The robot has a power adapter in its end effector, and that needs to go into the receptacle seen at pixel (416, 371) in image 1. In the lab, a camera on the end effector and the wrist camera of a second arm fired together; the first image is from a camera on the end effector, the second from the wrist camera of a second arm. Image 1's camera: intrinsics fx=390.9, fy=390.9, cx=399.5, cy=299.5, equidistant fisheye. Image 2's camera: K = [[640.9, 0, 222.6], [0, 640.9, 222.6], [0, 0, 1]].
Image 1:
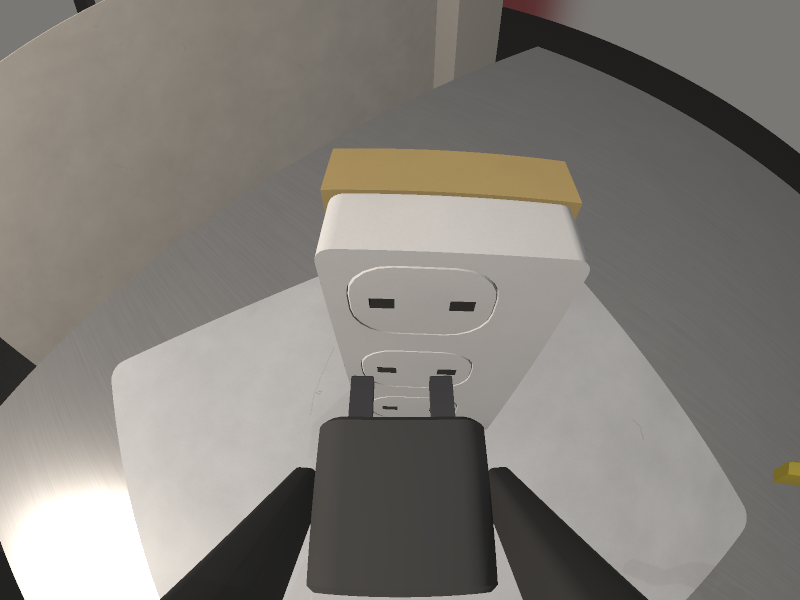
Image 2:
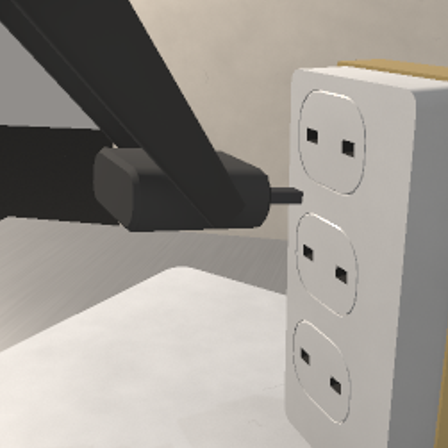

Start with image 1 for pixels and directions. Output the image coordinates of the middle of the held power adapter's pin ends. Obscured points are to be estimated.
(401, 378)
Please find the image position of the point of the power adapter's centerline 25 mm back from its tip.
(401, 462)
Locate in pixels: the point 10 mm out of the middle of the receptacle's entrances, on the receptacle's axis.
(415, 396)
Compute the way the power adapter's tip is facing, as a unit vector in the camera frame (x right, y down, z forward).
[0.00, -0.74, 0.67]
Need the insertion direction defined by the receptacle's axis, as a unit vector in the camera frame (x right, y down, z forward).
[0.05, -0.82, 0.56]
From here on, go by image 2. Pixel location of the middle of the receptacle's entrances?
(324, 263)
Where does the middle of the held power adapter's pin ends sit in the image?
(280, 187)
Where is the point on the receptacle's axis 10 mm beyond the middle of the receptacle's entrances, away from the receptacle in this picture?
(299, 268)
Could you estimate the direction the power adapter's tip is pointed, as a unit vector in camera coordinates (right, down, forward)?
[0.89, -0.03, 0.45]
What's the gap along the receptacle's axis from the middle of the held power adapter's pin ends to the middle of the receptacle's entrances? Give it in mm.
15 mm
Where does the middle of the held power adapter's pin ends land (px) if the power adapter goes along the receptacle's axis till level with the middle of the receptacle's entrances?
(320, 181)
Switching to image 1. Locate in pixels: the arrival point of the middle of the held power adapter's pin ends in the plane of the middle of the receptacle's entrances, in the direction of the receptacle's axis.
(404, 331)
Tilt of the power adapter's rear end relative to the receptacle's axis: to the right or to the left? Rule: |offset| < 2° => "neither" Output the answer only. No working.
right
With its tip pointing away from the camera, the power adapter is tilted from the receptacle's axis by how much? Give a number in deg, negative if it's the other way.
7.8
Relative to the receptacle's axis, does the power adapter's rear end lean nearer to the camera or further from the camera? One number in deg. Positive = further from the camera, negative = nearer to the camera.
-7.8
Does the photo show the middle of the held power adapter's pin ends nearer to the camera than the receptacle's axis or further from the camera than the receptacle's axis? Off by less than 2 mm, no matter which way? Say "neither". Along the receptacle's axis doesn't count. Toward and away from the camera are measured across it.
nearer
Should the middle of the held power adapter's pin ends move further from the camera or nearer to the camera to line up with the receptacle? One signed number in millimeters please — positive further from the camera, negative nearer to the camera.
29
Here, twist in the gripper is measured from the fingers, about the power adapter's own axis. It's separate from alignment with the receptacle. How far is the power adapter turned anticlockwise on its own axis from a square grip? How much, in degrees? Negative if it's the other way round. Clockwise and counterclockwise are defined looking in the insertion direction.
0.0
